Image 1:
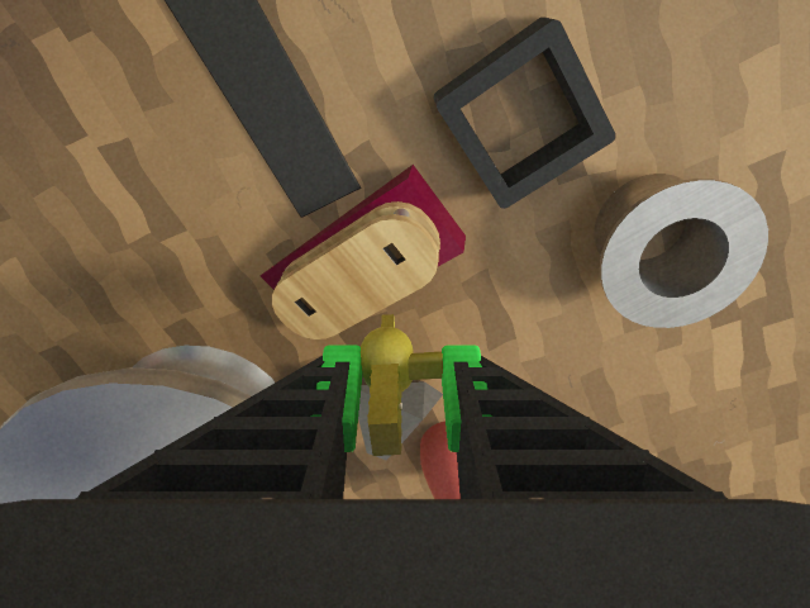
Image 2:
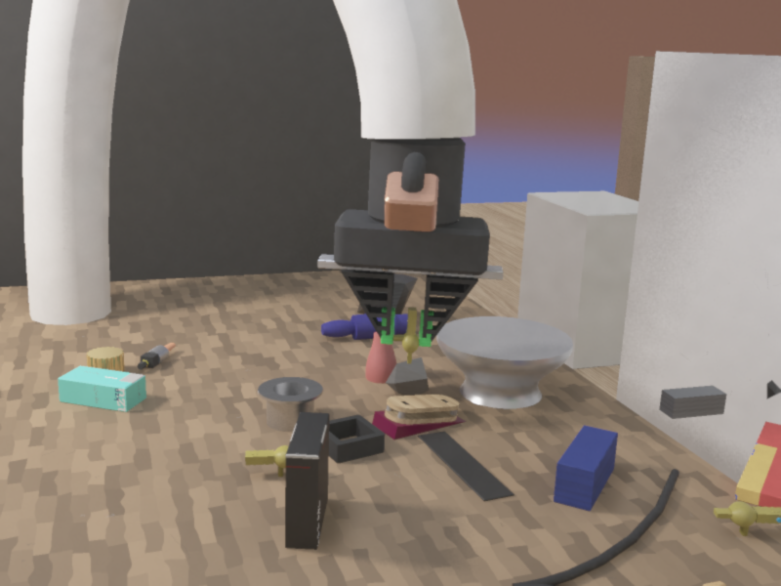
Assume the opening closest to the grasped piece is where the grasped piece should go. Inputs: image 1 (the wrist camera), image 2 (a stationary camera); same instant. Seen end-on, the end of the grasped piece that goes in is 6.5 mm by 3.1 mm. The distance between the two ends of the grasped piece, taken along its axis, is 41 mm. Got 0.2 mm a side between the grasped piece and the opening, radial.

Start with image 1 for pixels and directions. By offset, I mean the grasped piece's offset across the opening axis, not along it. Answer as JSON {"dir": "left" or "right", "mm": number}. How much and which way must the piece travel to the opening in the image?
{"dir": "left", "mm": 3}

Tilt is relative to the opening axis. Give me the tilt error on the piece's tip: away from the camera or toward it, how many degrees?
Away from the camera, 6°

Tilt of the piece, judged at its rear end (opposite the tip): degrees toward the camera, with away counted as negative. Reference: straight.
6°

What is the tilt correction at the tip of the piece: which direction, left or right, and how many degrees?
Right, 5°

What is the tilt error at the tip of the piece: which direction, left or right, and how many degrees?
Left, 5°

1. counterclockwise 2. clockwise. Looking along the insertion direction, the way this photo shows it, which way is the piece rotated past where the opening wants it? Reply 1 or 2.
2

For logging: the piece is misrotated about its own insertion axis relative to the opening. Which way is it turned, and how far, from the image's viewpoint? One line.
clockwise 32 degrees

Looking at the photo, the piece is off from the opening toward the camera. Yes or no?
No

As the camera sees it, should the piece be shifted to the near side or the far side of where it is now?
the near side

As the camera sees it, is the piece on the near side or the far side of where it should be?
the far side
